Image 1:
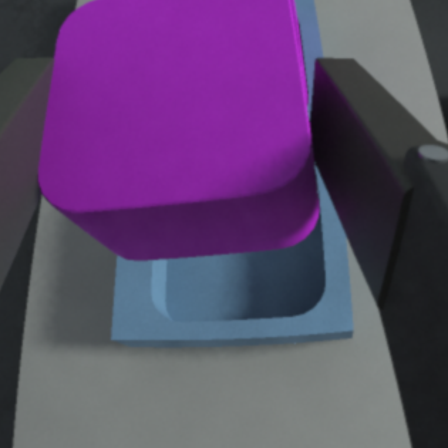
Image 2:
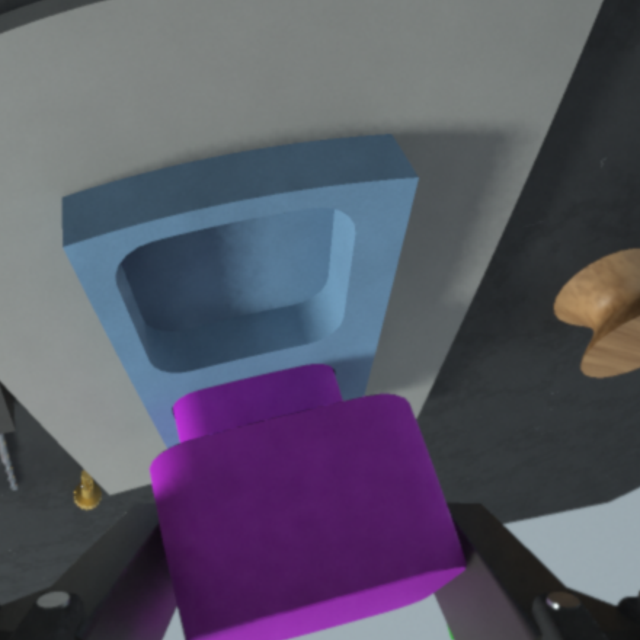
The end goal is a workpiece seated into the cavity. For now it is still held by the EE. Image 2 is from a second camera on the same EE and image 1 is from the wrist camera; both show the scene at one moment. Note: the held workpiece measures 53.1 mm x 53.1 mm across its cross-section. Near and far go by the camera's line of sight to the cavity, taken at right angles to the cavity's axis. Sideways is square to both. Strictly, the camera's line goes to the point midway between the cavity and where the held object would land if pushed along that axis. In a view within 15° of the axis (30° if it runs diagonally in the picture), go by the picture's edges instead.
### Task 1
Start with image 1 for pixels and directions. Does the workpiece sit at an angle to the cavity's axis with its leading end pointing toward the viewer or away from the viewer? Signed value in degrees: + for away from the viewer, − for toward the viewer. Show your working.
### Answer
If it were straight, the workpiece would be seen about 31° from end-on
It's seen about 29° from end-on
Its back end leans 31 - 29 = 2° toward the viewer, so its leading end points away from the viewer
Answer: +2

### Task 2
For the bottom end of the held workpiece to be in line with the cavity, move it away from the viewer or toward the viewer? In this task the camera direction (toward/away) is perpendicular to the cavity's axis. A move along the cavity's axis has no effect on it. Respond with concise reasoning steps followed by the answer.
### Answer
Image 1: leading end at (205, 154), cavity at (235, 235)
Image 2: leading end at (284, 469), cavity at (242, 299)
Let g be the gap along the axis, d the offset away from image 1's camera, and s the offset to the right in image 1
s ≈ 3.2 mm
In image 1 it looks 21.5 mm out along the axis: 0.37 g + 0.93 d - 0.02 s = 21.5
In image 2 it looks 38.5 mm out along the axis: 0.79 g + 0.58 d + 0.21 s = 38.5
Solving: g = 43.6 mm, d = 5.8 mm
Answer: Toward

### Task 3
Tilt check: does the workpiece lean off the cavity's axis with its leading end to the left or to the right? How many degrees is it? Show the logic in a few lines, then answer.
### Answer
Leading end at (205, 154)
30 mm back along its center line: (172, 90)
If it were straight, that would be at (172, 87)
The difference has a component of 1.7 px to the left
At about 4.88 px/mm, that's 1.7 / 4.88 = 0.3 mm
Its back end leans asin(0.3 / 30) = 1° that way, so its leading end points to the right
Answer: 1° right

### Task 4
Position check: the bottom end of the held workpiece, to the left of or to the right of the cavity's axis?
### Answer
Right
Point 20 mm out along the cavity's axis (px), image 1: (223, 213)
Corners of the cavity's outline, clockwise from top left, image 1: (157, 167), (315, 150), (328, 313), (149, 322)
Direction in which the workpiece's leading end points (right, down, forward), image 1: [0.26, 0.52, 0.81]
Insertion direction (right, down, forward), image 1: [0.26, 0.54, 0.80]
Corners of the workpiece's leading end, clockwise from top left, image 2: (136, 453), (417, 383), (383, 481), (194, 530)
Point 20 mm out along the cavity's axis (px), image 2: (260, 365)
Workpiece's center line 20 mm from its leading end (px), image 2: (308, 553)
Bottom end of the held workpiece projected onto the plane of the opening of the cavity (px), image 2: (243, 316)
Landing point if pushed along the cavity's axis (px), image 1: (236, 215)
